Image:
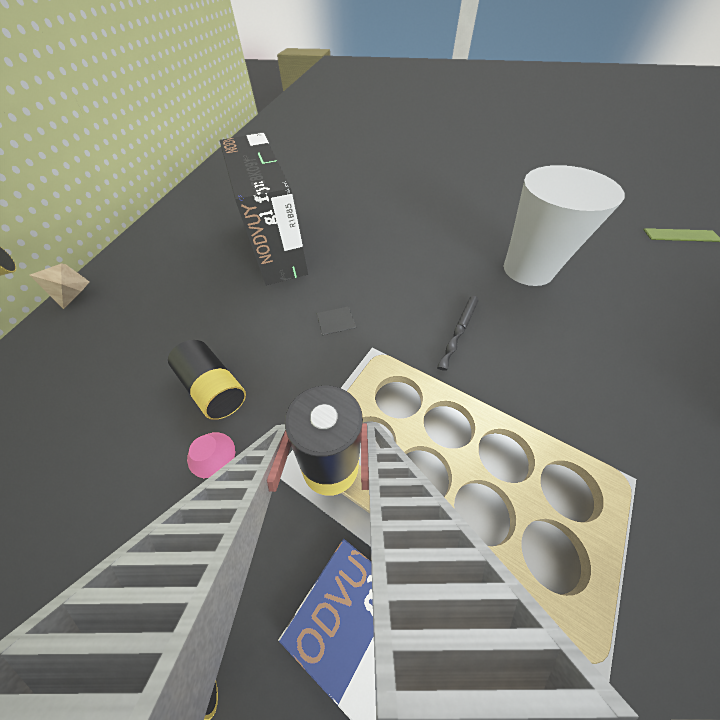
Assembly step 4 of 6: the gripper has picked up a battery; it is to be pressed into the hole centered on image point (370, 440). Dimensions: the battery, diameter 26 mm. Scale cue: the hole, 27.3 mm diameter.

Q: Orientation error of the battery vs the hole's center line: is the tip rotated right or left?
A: Left
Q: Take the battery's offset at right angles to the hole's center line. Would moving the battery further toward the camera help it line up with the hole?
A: No
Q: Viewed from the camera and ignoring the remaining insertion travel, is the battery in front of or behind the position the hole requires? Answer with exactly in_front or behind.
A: in_front
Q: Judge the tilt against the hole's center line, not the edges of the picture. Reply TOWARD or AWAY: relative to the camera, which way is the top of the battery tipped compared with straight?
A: AWAY
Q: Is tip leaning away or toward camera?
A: toward
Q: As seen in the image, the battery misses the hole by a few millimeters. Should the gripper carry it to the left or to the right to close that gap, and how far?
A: To the right, 21.0 mm
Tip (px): x=330, y=466
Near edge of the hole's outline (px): x=374, y=466
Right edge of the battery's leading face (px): x=358, y=462
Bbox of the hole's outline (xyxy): [344, 416, 396, 467]
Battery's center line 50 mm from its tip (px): x=324, y=417
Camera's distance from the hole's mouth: 16.3 cm
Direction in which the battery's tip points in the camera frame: [-0.03, 0.60, 0.80]
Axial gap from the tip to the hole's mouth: 9.6 mm
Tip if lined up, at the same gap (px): x=370, y=433
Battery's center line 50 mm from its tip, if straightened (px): x=315, y=423
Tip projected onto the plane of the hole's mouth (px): x=332, y=471
